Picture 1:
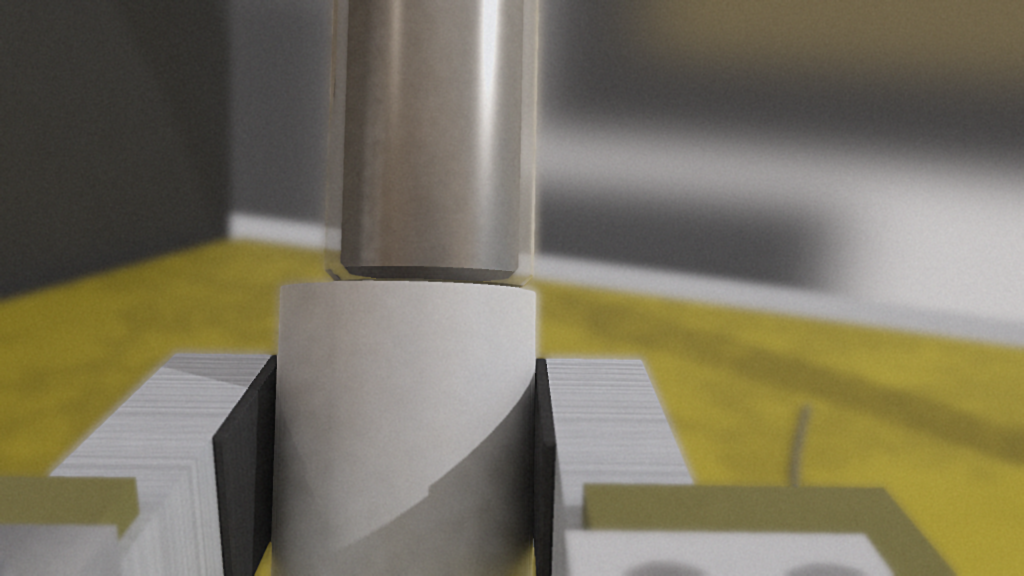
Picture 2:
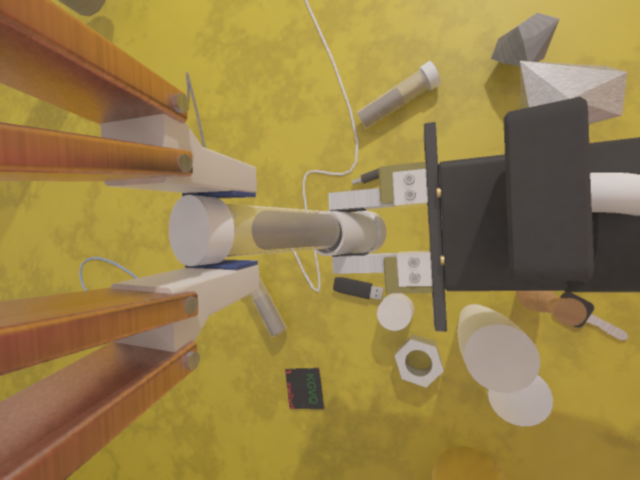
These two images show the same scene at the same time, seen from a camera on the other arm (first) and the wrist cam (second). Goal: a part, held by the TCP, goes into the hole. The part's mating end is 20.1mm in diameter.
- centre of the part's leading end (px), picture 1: (429, 284)
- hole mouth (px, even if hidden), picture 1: (410, 290)
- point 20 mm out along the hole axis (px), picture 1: (414, 87)
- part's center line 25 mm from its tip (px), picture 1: (436, 29)
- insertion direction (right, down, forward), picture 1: [-0.01, 1.00, -0.07]
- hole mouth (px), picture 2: (325, 233)
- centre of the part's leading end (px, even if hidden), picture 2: (325, 229)
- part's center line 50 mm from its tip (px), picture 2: (256, 230)
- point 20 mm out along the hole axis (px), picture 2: (302, 234)
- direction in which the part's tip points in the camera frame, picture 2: [0.59, -0.03, 0.81]
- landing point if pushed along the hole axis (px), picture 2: (325, 229)
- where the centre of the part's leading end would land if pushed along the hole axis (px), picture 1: (429, 290)

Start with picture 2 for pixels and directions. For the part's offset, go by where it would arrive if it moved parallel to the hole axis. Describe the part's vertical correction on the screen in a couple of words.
Move it down

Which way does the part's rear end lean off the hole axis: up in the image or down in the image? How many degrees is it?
up, 0.4°

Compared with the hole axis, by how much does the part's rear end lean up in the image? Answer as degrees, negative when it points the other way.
0.4

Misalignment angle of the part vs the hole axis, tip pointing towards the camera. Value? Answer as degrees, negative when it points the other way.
-0.9
